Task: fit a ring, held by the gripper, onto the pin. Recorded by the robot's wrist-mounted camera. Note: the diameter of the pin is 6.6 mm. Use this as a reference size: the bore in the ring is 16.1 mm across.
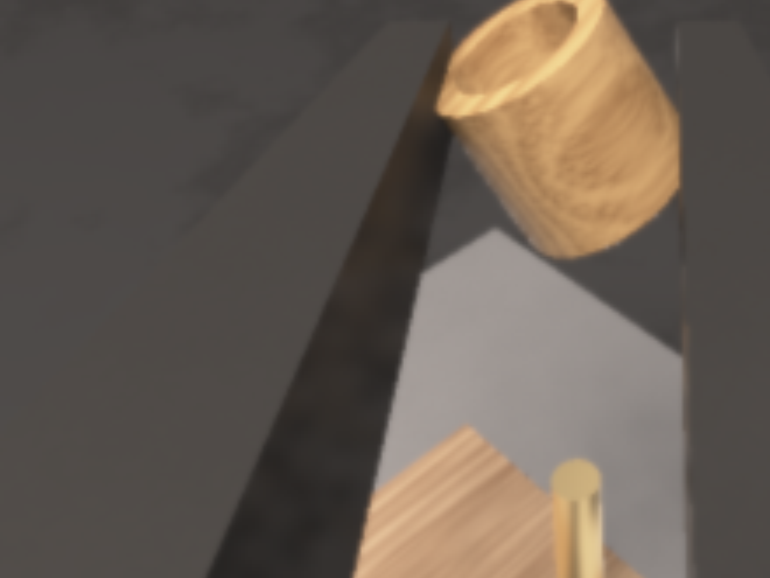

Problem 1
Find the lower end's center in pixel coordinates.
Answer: (610, 184)
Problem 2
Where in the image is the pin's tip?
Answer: (575, 479)
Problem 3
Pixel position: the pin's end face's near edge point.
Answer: (576, 501)
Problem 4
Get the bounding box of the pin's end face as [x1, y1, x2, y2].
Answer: [551, 459, 600, 501]
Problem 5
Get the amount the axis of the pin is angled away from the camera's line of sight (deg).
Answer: 41°
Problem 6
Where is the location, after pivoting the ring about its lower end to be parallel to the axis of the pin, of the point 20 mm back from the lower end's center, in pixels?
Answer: (606, 37)
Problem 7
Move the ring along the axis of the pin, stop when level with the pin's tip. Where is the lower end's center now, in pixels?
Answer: (617, 495)
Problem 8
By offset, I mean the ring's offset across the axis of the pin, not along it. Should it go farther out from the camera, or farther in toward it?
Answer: Farther out from the camera, 2.8 mm.
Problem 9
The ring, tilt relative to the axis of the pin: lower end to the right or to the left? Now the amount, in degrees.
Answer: Right, 28°
